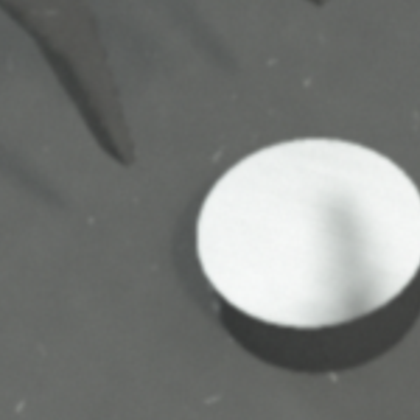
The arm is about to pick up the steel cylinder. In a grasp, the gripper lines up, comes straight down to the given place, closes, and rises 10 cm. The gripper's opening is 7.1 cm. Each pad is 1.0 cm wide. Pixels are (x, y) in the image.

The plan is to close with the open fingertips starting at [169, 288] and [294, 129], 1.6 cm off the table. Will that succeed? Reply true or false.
false
